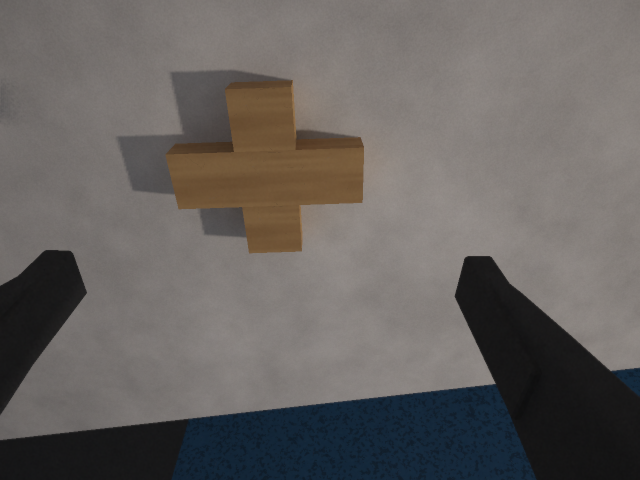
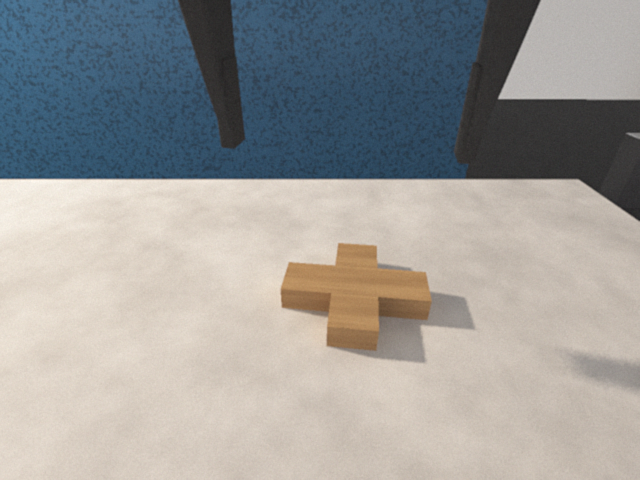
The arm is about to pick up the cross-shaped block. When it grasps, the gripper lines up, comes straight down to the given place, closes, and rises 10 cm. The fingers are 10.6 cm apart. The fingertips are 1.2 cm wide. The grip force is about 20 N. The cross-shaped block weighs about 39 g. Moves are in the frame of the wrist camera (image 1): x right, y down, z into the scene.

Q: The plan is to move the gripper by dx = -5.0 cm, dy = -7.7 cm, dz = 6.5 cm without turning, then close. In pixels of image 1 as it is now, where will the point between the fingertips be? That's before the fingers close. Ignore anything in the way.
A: (176, 87)

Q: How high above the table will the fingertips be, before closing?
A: 0.7 cm

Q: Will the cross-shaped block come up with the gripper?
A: No

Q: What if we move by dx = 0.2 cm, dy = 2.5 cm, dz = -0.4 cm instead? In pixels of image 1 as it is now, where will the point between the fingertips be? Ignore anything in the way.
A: (276, 367)

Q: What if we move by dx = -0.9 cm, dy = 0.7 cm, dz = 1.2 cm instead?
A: (248, 295)

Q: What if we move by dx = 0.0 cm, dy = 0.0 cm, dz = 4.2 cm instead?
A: (285, 265)

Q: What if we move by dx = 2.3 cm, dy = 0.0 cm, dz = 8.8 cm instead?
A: (339, 259)
